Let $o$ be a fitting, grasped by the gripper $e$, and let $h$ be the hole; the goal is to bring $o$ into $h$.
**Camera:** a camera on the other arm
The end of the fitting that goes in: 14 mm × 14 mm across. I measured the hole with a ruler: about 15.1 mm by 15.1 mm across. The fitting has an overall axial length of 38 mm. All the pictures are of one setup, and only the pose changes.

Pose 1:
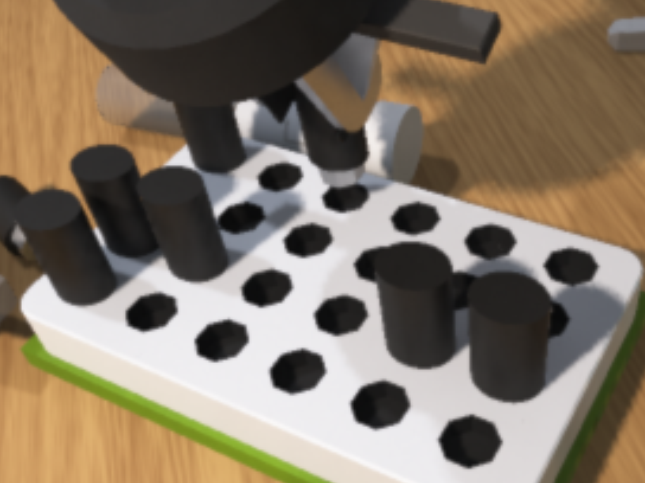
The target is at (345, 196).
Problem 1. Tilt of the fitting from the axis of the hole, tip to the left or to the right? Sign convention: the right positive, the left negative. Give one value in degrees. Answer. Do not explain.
1.7
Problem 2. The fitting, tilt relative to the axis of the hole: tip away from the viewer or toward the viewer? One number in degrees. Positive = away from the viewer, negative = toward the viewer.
0.8
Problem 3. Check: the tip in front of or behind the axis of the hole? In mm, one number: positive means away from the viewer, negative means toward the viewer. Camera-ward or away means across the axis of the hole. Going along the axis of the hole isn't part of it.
-0.2

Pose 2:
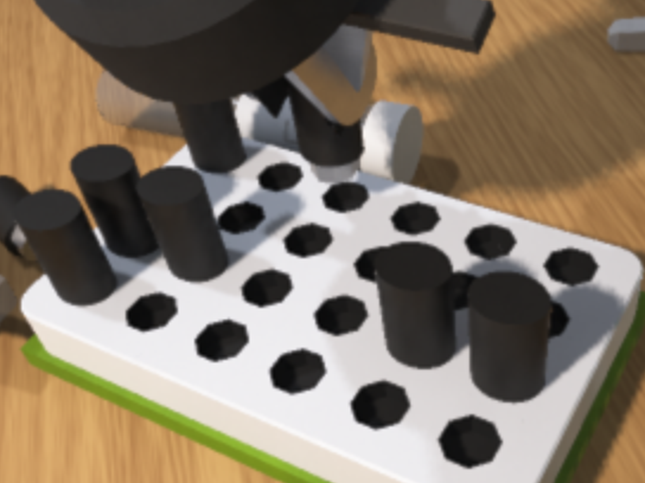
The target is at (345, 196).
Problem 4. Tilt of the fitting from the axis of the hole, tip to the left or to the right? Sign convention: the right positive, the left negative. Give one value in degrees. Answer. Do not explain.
0.0
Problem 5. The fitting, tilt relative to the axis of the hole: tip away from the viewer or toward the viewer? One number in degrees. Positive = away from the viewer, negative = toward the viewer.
-0.9
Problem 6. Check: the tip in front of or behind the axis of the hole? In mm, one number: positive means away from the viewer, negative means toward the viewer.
-4.2

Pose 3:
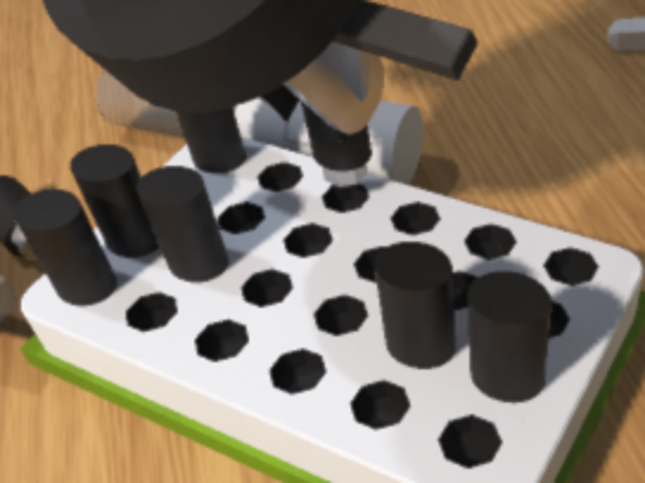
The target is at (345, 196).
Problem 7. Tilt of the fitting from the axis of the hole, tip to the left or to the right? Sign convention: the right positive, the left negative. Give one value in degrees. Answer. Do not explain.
1.2
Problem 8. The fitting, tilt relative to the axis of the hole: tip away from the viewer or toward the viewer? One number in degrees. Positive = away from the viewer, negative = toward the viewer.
0.4
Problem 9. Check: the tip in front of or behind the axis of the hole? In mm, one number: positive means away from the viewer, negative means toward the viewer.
1.8

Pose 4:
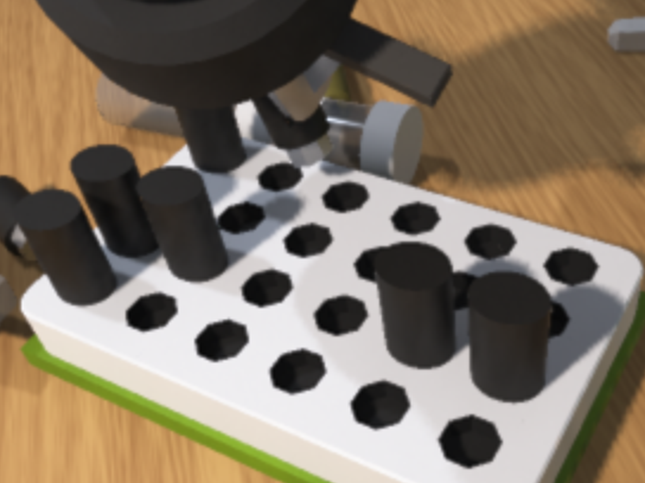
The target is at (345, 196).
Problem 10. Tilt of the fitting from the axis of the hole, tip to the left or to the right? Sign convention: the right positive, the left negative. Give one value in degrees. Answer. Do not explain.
14.5
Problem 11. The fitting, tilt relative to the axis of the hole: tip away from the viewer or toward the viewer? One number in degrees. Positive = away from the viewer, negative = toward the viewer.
-12.5
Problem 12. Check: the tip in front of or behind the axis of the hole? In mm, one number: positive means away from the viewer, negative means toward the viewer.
9.3

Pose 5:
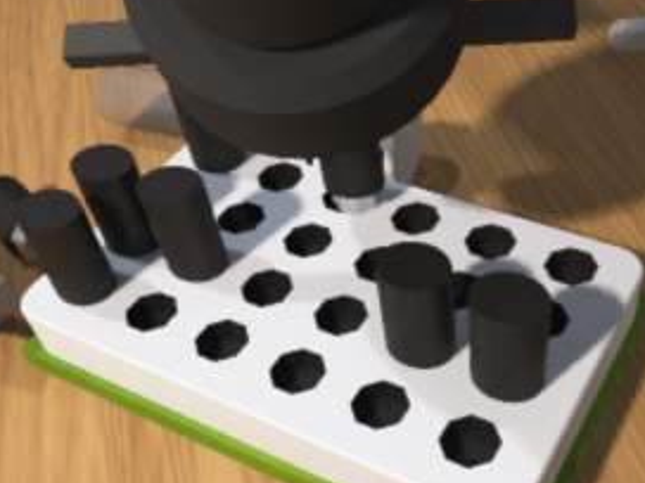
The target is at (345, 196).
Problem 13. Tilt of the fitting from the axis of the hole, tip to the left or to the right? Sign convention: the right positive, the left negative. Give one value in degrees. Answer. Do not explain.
0.5
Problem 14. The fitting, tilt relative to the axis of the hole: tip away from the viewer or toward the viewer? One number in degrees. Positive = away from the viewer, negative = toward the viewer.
0.1
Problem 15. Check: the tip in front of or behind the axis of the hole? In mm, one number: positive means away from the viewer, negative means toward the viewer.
-2.7

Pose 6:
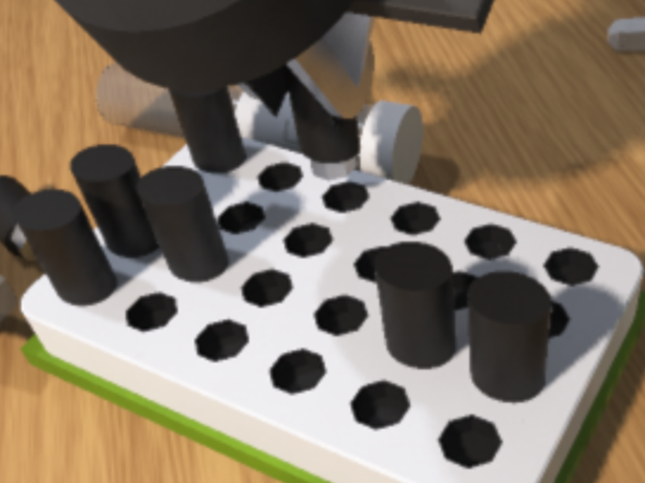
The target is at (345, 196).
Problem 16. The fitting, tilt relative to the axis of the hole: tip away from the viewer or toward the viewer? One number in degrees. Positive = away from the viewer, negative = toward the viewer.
-2.2
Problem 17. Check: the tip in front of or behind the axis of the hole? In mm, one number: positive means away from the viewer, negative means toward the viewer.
1.0
